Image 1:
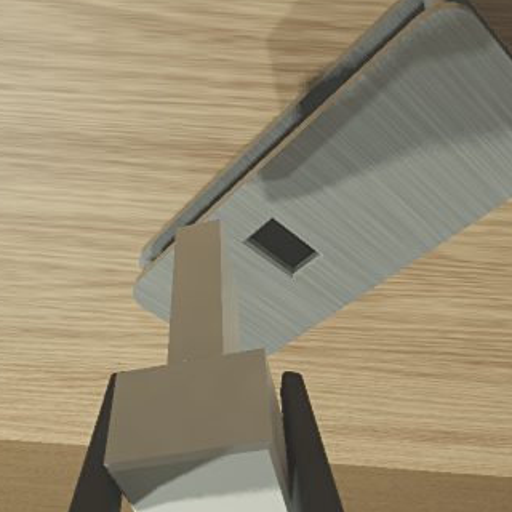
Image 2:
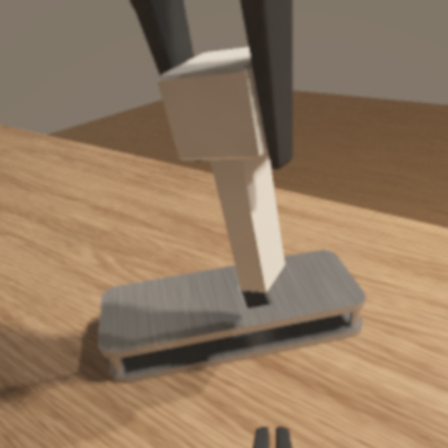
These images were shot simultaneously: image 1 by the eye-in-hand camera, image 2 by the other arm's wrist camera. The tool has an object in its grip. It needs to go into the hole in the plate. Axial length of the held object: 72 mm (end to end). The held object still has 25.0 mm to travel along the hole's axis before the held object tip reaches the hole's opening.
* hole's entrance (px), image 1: (283, 249)
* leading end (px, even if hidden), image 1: (207, 254)
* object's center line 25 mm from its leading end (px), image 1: (207, 319)
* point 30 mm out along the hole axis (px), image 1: (285, 319)
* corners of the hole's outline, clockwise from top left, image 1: (246, 242), (272, 219), (320, 255), (293, 276)
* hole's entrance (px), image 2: (254, 294)
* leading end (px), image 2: (263, 277)
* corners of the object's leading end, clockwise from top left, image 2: (261, 264), (283, 266), (266, 292), (242, 289)
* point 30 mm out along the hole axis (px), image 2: (248, 236)
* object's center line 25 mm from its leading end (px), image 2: (252, 218)
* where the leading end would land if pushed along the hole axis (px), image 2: (267, 327)
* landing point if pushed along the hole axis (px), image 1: (212, 197)
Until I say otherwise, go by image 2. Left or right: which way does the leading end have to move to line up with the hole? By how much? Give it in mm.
5 mm left
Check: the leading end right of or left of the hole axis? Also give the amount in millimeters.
5 mm right
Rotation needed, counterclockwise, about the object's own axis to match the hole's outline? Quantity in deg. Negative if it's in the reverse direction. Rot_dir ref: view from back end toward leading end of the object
35.9
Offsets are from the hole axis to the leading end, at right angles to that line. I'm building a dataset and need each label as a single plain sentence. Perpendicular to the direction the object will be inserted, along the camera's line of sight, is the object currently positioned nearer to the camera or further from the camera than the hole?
It is positioned nearer to the camera.
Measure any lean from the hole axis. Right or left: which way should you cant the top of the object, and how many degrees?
Right, 5.3 degrees
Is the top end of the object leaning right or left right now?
Left
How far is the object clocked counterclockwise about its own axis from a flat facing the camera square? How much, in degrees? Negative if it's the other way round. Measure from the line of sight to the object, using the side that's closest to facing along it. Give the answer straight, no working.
-28.7
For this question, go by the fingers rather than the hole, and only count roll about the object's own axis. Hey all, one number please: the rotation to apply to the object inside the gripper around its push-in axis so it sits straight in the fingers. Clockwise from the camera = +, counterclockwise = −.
13.9°
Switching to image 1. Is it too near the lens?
Yes
